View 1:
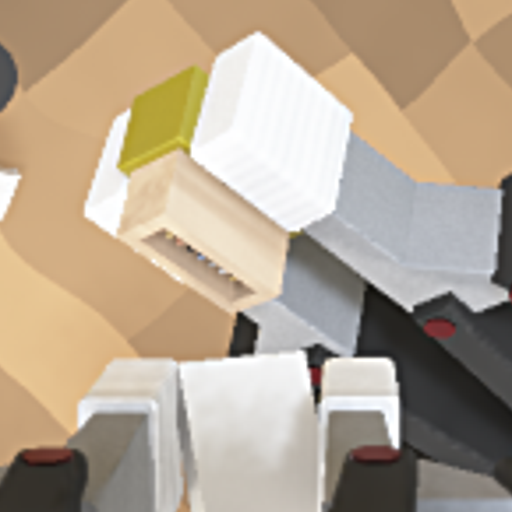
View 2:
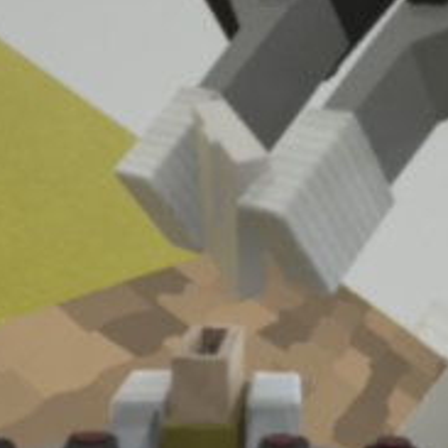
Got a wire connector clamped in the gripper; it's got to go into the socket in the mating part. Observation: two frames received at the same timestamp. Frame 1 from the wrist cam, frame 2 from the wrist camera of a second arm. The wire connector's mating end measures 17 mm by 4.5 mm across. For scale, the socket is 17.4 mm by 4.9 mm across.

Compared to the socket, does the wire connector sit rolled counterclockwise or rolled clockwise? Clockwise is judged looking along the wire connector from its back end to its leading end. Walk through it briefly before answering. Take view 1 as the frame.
Across its leading end, its midline runs from (172,367) to (297,355)
Matched to the socket, that would run from (189,358) to (280,363)
So it's rolled about 27° counterclockwise
=> Counterclockwise

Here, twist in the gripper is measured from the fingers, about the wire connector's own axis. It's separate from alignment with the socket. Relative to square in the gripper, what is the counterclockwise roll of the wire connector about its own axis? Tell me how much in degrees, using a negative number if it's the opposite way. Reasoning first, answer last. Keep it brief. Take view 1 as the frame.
Across its leading end, its midline runs from (172,367) to (297,355)
Square in the fingers, that would run from (170,374) to (302,347)
So it's rolled about 25° clockwise
=> -25

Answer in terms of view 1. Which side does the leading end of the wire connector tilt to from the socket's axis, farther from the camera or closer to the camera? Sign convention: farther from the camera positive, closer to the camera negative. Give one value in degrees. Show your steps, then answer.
If it were straight, the wire connector would be seen about 61° from end-on
It's seen about 77° from end-on
Its back end leans 77 - 61 = 16° farther from the camera, so its leading end points closer to the camera
=> -16

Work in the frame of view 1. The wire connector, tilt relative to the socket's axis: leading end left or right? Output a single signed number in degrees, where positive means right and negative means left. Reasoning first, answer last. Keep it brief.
Leading end at (236,360)
10 mm back along its center line: (250,437)
If it were straight, that would be at (224,430)
The difference has a component of 27.6 px right
At about 8.1 px/mm, that's 27.6 / 8.1 = 3.4 mm
Its back end leans asin(3.4 / 10) = 20° that way, so its leading end points left
=> -20
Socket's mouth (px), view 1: (199,266)
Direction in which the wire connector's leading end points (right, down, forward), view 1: [-0.20, -0.95, 0.26]
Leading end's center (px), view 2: (232,269)
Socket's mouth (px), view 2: (209,340)
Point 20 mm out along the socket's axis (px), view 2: (207,221)
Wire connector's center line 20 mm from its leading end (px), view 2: (229,156)
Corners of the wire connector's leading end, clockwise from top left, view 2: (201,244), (227,238), (265,296), (238,303)
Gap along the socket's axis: 13.2 mm
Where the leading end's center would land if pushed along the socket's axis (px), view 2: (232,349)
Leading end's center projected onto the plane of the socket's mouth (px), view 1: (251,275)
